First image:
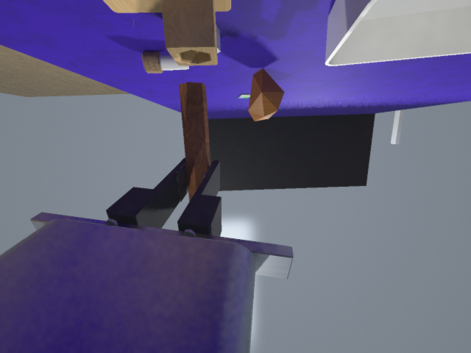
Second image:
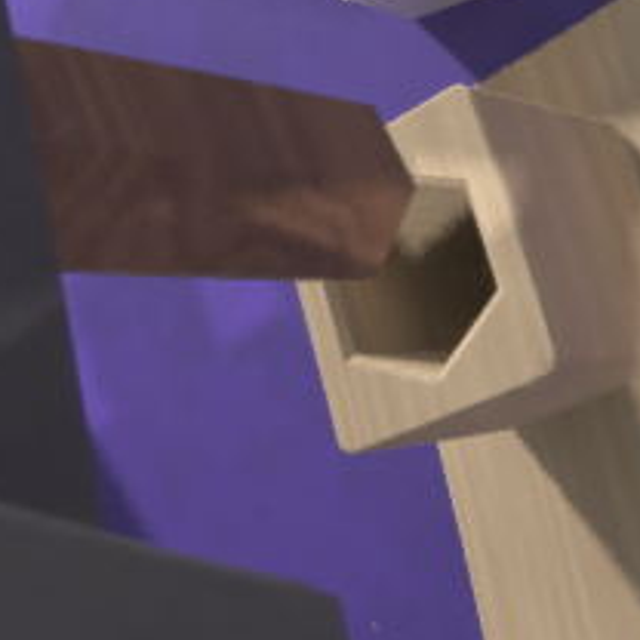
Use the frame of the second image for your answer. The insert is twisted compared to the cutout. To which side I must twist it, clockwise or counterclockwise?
Clockwise
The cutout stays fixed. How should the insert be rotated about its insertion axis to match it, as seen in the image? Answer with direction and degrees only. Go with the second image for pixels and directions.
clockwise 10 degrees
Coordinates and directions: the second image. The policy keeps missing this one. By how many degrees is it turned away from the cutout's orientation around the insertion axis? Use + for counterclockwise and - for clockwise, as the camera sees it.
10°
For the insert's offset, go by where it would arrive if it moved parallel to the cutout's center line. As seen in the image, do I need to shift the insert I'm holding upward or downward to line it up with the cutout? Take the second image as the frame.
downward
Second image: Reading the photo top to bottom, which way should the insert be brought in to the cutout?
Toward the bottom
